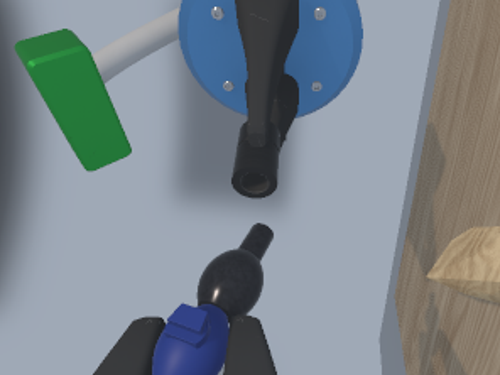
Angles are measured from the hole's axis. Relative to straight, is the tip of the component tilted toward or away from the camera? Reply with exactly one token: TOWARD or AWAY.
AWAY
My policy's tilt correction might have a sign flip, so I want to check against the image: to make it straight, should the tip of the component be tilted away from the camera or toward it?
The tip should be tilted toward the camera.
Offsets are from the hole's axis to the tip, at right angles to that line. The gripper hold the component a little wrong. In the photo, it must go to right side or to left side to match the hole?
Left side
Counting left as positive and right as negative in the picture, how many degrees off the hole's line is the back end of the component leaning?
21°
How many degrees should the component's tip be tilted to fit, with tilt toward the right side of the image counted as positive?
-21°
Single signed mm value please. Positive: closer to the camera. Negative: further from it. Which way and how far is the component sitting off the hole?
-10.4
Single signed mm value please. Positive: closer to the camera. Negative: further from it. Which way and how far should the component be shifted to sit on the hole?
10.4
